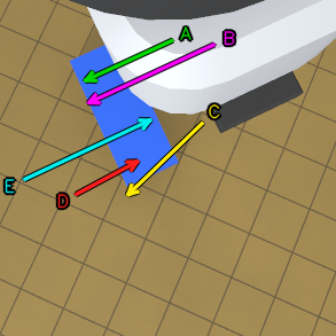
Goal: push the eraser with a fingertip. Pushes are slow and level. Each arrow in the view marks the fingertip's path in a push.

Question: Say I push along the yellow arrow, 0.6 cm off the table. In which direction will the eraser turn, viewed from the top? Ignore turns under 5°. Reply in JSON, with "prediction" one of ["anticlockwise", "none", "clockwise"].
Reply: {"prediction": "clockwise"}
